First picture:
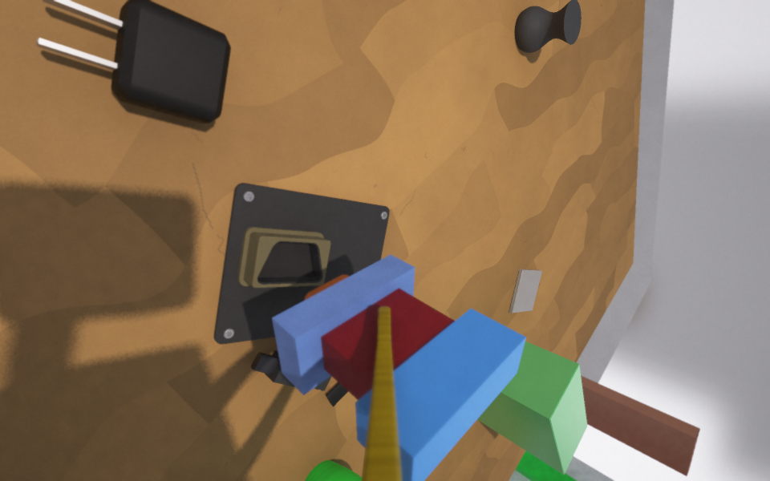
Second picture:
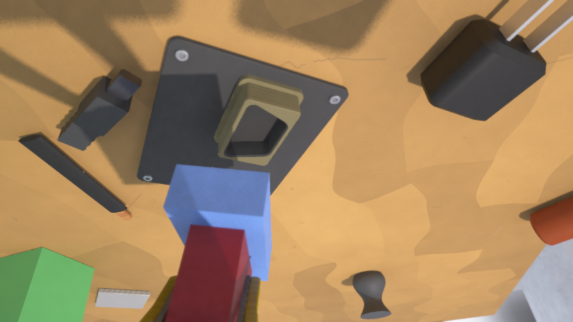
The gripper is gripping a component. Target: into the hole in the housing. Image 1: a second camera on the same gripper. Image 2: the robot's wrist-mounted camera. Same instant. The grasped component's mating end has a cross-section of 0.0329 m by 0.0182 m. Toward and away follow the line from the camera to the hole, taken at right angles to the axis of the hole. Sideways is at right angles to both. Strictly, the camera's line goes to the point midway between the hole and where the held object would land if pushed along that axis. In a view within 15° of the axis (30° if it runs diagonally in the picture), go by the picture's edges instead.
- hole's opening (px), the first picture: (294, 262)
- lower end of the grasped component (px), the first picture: (327, 299)
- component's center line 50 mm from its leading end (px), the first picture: (418, 366)
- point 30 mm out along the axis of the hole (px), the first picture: (332, 281)
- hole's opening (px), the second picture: (257, 136)
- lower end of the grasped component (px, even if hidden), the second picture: (236, 192)
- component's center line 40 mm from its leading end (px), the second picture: (214, 306)
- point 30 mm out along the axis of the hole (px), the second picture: (259, 199)
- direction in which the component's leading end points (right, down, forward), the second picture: [0.10, -0.82, 0.57]
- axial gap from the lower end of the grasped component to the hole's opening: 28.1 mm
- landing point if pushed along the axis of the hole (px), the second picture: (236, 133)
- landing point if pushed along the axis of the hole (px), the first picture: (293, 280)

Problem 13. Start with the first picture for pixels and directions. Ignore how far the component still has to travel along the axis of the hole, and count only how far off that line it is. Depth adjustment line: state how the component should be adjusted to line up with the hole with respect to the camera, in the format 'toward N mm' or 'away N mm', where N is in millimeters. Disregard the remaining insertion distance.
toward 4.1 mm

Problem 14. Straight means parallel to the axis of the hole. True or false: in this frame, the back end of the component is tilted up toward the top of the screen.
False

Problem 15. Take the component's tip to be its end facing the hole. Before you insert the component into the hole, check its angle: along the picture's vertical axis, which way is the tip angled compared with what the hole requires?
Up

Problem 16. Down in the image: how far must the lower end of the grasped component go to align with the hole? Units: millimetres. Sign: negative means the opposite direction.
-7.6

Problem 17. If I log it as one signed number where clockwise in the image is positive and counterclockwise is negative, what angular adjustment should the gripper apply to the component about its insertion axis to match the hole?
23°

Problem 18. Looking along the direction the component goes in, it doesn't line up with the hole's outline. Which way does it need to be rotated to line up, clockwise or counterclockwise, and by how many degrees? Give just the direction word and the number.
clockwise 23

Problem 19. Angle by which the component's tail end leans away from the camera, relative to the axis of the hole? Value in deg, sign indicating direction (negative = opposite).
8

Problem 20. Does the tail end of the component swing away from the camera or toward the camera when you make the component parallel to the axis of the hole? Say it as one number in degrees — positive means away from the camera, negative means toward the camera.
-8

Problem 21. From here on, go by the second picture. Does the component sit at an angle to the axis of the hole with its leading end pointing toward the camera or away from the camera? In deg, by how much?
toward, 2 degrees

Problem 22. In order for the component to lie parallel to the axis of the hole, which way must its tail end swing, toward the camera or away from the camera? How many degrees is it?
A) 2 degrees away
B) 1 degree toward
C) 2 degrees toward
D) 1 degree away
C

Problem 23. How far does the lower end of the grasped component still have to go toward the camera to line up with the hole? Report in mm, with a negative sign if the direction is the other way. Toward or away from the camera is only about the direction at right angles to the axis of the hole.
-2.4

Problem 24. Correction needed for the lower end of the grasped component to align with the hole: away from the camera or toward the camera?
away
